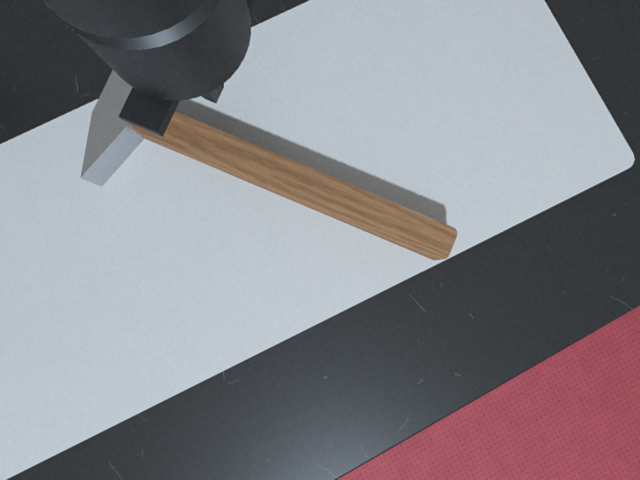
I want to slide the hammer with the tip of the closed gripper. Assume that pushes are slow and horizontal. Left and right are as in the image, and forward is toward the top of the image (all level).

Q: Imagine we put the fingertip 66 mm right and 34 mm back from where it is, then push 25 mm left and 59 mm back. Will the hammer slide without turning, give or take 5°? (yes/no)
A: no
